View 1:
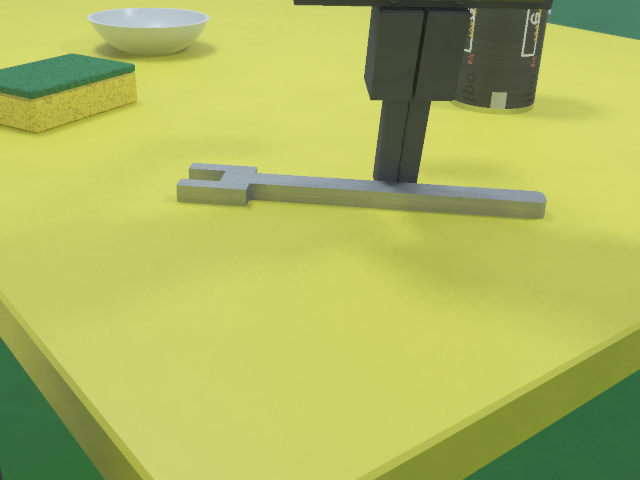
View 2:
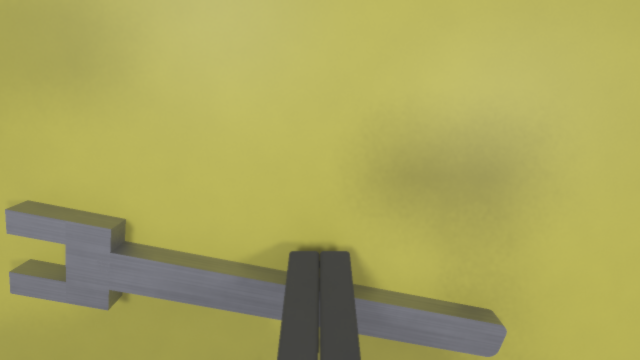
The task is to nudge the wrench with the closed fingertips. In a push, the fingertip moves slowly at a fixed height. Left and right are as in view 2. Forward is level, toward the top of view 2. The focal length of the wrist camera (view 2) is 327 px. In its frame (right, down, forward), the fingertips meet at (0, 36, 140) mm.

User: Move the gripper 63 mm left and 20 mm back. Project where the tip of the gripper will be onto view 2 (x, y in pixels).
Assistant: (177, 302)

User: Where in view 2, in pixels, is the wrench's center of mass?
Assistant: (245, 288)

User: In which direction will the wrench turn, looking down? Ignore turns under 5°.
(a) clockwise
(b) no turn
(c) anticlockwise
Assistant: b
